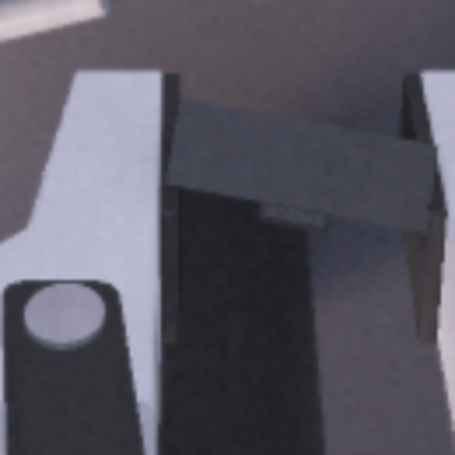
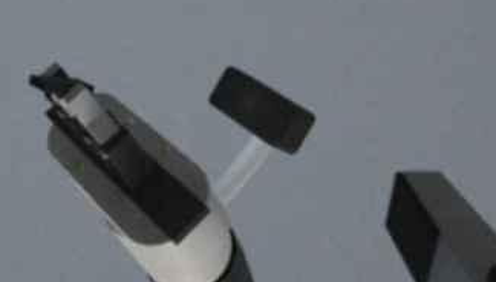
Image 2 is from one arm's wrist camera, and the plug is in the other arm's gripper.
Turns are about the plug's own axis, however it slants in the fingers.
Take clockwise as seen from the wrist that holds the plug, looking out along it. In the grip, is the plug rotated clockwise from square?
Yes
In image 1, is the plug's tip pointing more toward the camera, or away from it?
Away
